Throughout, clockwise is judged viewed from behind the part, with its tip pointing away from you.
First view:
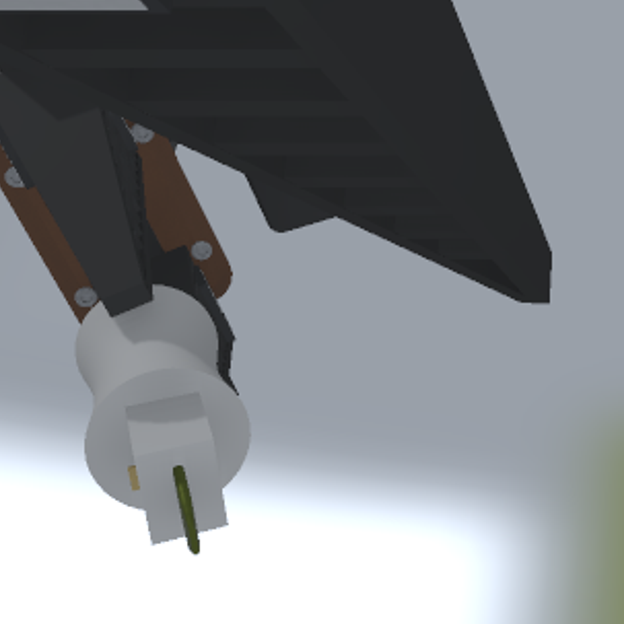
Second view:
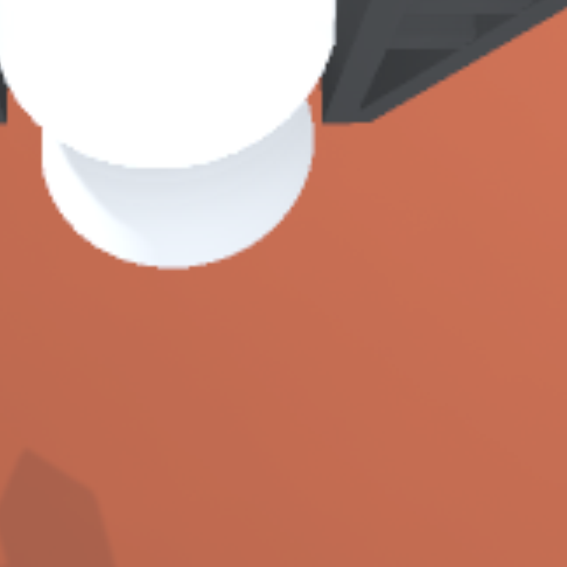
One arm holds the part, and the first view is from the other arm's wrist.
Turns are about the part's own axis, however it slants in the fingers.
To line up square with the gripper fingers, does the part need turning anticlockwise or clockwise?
clockwise

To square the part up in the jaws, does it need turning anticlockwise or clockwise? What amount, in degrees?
15 deg clockwise
